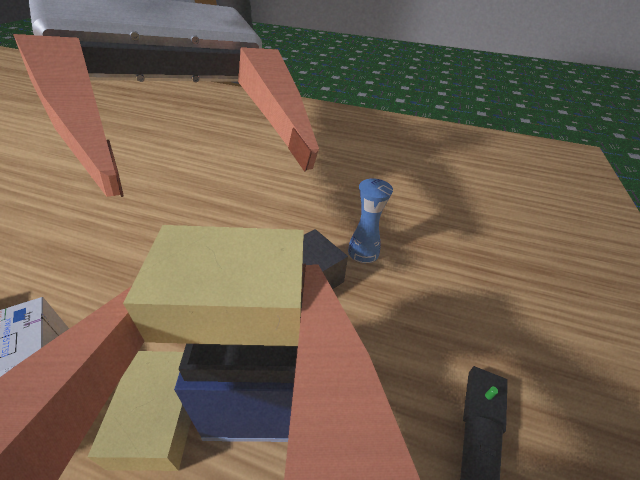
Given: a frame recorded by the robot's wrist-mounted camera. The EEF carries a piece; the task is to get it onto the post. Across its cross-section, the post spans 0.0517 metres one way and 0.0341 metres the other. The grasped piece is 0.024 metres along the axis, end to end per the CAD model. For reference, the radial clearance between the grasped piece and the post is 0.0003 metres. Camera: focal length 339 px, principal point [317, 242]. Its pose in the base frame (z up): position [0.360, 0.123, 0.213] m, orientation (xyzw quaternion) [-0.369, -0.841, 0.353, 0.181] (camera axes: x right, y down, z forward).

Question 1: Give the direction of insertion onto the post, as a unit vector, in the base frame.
[0.00, 0.00, -1.00]

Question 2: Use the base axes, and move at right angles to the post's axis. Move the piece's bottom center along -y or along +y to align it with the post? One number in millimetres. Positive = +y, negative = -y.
+3.2

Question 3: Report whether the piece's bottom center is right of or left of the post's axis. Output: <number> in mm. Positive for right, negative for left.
-3.9

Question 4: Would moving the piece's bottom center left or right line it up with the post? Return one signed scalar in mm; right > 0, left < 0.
+3.9

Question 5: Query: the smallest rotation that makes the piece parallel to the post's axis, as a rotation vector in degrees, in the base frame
[0, 0, 0]

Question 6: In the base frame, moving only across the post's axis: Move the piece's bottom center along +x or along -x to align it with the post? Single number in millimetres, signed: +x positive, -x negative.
-2.6

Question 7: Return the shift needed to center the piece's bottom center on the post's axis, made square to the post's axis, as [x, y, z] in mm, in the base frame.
[-2.6, 3.2, 0.0]

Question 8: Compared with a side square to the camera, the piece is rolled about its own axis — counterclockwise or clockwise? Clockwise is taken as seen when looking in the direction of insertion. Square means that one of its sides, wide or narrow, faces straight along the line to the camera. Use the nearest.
clockwise

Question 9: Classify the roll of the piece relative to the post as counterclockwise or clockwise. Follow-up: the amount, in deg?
0 degrees
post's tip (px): [248, 333]
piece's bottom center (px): [232, 302]
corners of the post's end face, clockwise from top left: [199, 301], [306, 303], [304, 371], [178, 369]
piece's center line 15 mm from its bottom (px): [227, 278]
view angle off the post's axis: 33 degrees
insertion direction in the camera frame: [-0.04, 0.73, 0.69]
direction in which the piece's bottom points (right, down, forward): [-0.05, 0.72, 0.69]
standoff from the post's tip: 22.7 mm
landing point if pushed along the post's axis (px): [238, 333]
